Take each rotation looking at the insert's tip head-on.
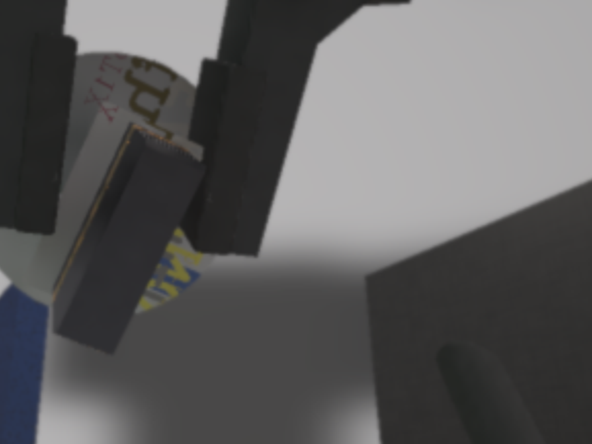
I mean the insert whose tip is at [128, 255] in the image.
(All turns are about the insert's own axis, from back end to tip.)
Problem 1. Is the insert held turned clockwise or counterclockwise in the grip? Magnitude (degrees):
clockwise, 17°
